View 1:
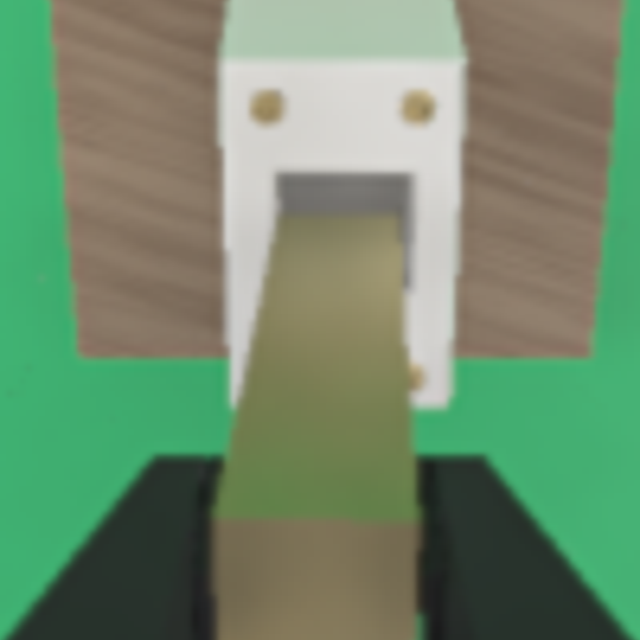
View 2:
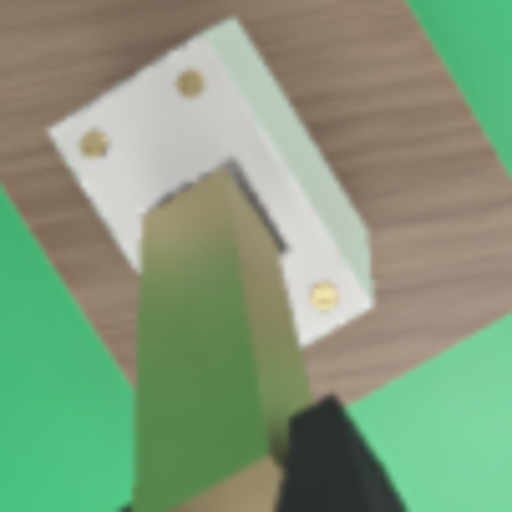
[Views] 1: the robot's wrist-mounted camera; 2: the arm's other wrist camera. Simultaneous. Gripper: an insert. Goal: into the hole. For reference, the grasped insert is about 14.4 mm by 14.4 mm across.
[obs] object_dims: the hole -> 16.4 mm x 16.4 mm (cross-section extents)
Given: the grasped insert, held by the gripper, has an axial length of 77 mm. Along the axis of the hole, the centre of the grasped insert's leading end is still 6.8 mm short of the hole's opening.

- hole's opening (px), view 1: [344, 234]
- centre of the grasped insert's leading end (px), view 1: [337, 272]
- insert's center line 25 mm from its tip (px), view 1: [332, 348]
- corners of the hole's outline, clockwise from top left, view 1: [276, 174], [413, 174], [409, 291], [277, 291]
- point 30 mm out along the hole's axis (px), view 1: [348, 373]
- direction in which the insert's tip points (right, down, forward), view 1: [0.03, -0.22, 0.97]
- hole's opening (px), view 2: [214, 231]
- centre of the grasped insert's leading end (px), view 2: [209, 230]
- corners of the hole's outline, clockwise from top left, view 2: [140, 213], [231, 158], [288, 249], [198, 303]
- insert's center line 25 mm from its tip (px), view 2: [217, 303]
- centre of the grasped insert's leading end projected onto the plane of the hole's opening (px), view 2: [214, 221]
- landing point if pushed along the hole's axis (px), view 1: [337, 243]
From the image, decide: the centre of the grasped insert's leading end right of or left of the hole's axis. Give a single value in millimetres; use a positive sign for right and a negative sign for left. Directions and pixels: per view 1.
-0.9
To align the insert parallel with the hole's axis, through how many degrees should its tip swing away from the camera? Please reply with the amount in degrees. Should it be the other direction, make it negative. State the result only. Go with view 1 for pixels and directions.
-13
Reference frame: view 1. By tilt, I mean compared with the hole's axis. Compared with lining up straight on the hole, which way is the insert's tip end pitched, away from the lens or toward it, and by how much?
Away from the lens, 13°
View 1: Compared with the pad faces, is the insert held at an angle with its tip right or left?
right
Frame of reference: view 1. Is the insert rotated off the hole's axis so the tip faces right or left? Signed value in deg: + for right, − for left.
+1
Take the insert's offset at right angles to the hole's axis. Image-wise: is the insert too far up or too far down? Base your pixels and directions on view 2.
Too far up
